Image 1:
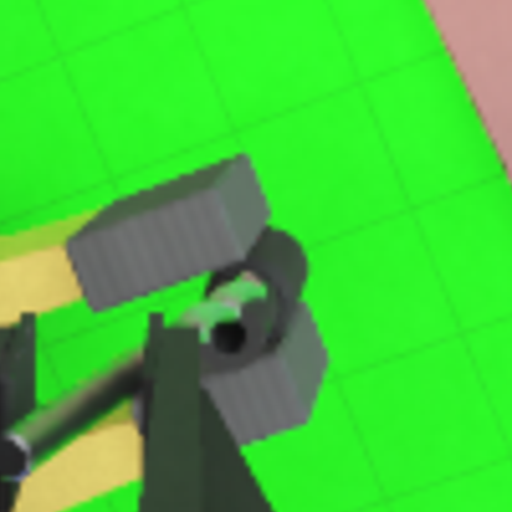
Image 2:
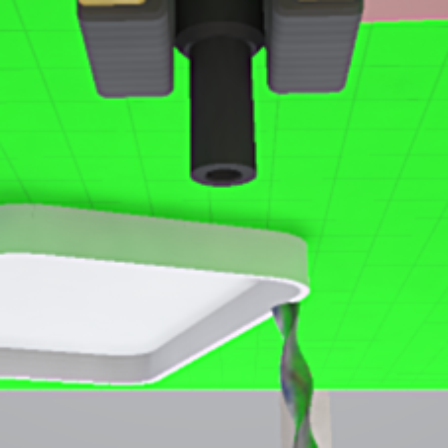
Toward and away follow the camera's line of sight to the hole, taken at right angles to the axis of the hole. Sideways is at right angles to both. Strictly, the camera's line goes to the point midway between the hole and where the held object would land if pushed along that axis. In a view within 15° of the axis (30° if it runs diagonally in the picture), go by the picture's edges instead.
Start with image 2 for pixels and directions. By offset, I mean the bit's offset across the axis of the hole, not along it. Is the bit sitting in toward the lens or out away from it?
out
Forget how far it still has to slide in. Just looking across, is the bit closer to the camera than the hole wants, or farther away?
farther away
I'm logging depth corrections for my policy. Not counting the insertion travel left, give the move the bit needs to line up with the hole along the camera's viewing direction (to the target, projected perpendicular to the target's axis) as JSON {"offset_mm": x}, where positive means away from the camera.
{"offset_mm": -6.7}
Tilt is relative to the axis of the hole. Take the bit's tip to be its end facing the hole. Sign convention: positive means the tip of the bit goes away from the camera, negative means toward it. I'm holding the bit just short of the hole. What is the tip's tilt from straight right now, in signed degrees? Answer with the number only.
9
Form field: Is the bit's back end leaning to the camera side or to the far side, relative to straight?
The back end leans 9° to the camera side.
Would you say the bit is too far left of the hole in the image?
No
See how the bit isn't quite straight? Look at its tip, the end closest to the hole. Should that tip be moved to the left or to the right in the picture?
Right
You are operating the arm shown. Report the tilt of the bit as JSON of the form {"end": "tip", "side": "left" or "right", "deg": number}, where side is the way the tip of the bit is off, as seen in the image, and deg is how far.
{"end": "tip", "side": "left", "deg": 4}
